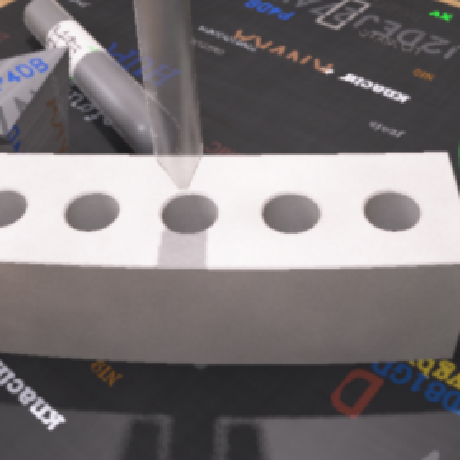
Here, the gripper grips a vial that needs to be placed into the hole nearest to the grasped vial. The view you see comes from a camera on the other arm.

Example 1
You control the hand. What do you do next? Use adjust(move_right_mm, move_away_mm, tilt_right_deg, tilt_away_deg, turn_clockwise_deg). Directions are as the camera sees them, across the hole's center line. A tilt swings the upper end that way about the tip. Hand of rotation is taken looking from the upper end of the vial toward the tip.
adjust(0.7, 0.4, 0, 0, 0)
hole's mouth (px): [189, 211]
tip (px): [183, 186]
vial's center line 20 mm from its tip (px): [174, 116]
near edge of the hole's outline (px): [192, 231]
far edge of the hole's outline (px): [187, 192]
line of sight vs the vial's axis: 49°
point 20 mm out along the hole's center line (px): [181, 146]
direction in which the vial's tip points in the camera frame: [0.00, 0.84, 0.55]
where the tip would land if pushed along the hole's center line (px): [187, 213]
